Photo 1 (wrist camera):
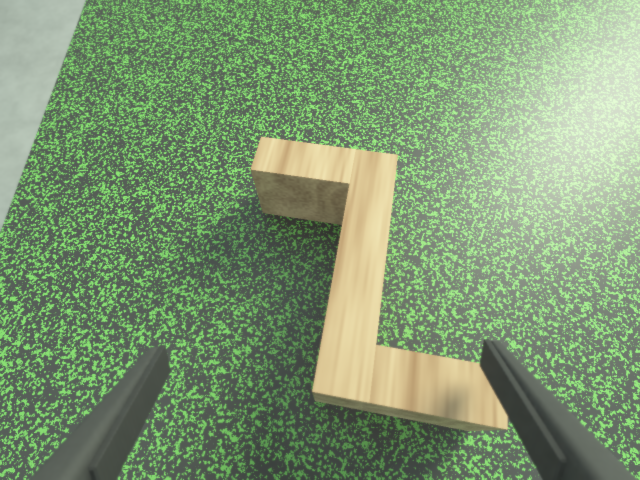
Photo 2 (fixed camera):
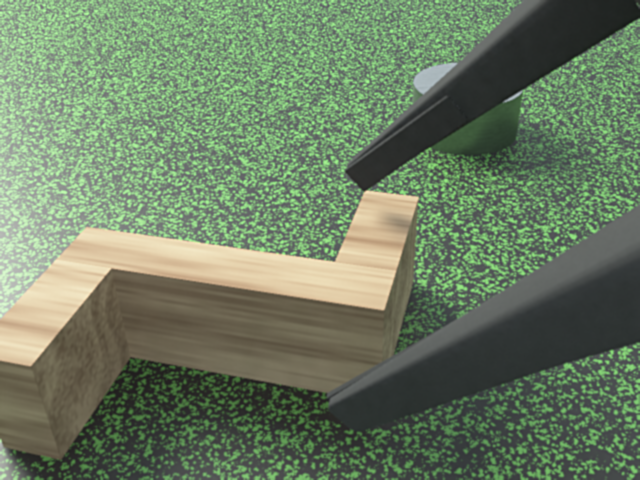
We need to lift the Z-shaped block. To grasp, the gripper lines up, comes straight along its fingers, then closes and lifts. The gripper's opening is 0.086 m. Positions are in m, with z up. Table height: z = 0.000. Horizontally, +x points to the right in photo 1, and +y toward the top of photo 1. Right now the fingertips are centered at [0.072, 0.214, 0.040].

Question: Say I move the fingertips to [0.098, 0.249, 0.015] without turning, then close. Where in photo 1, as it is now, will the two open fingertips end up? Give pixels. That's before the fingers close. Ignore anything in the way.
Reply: [276, 273] and [508, 269]

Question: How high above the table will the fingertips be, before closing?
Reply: 0.015 m

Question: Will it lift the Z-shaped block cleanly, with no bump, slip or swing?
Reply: Yes.

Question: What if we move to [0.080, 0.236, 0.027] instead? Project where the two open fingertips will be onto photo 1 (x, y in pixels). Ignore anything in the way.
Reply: [217, 298] and [478, 293]
